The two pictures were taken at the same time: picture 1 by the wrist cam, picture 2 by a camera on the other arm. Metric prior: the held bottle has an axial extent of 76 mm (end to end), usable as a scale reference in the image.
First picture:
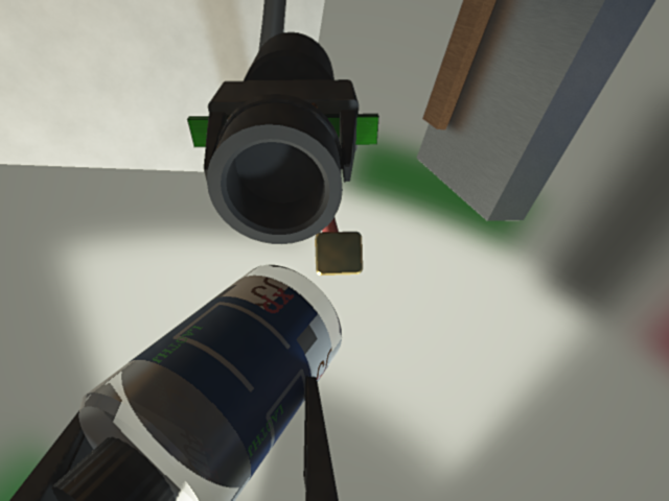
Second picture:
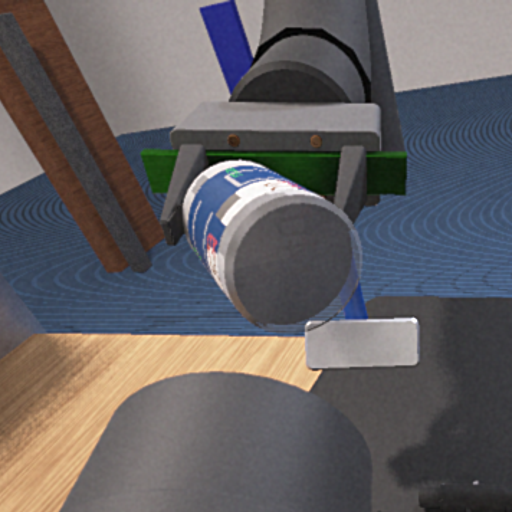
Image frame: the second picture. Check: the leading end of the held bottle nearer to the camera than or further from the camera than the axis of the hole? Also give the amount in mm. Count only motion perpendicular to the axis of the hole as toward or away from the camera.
nearer, 20.1 mm

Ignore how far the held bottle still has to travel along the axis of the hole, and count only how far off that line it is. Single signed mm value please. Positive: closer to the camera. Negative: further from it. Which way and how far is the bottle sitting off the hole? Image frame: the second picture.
20.1

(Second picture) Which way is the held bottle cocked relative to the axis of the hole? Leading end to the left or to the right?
right

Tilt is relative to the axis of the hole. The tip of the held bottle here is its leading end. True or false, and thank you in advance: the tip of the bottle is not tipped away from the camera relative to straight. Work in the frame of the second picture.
True

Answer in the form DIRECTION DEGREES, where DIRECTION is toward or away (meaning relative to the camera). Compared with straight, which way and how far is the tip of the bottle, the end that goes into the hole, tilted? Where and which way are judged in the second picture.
toward 19

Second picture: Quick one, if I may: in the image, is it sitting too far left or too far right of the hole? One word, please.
right

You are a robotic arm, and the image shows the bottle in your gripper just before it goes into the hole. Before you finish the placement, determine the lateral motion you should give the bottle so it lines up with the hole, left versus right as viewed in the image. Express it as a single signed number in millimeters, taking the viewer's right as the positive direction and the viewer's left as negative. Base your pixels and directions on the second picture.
-1.8 mm
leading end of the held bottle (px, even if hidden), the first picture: (291, 314)
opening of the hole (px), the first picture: (275, 191)
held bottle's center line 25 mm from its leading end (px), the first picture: (247, 360)
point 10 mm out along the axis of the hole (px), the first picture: (274, 203)
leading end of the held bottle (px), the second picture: (300, 270)
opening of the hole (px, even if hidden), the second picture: (243, 466)
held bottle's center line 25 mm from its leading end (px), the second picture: (272, 246)
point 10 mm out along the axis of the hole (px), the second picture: (252, 433)
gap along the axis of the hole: 56.7 mm
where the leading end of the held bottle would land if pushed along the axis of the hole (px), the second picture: (266, 411)
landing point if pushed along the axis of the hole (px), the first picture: (296, 225)

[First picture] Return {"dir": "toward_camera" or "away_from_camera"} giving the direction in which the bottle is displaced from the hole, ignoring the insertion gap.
{"dir": "away_from_camera"}

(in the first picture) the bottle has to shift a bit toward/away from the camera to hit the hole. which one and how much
toward, 16.8 mm
